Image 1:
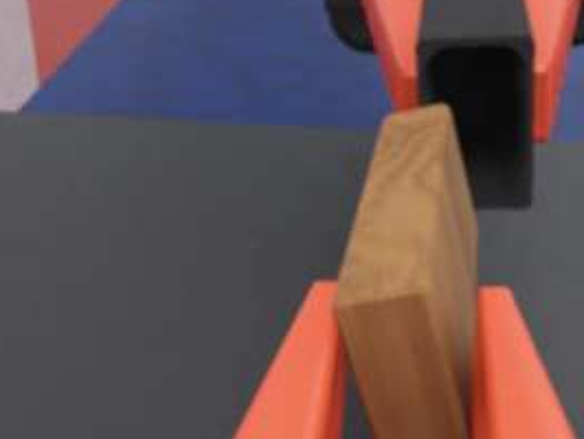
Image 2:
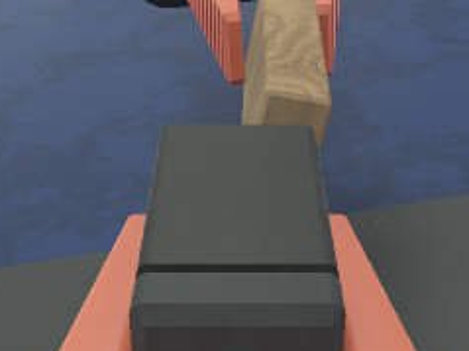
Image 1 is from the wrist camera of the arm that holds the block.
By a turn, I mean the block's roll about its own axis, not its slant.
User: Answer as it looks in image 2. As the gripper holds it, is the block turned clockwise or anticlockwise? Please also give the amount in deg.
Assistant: 15° clockwise
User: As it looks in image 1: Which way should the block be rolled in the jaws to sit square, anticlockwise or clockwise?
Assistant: clockwise
